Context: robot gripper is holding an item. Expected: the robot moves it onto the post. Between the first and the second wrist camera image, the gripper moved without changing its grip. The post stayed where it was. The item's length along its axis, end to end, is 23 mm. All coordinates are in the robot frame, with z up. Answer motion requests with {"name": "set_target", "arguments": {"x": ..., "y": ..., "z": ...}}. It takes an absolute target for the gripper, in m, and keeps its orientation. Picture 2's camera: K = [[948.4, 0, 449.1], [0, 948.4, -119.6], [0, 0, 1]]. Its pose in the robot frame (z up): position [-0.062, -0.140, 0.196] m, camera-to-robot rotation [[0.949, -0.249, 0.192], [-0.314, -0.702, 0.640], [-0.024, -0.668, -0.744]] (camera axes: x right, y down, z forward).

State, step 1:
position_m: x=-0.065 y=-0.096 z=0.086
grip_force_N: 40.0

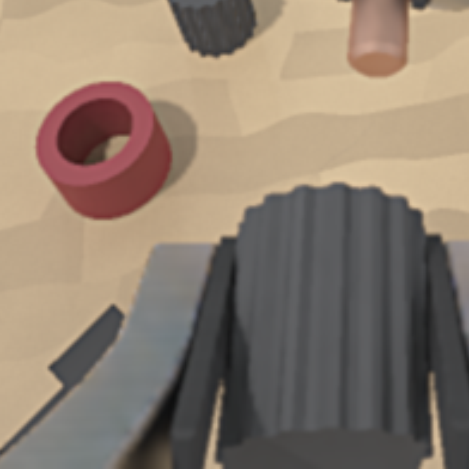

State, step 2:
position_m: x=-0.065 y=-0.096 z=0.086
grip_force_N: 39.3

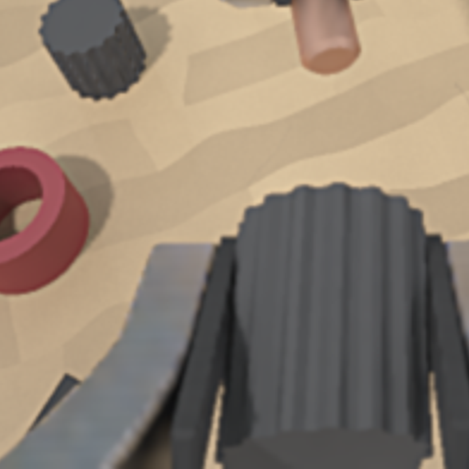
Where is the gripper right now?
x=-0.065 y=-0.096 z=0.086
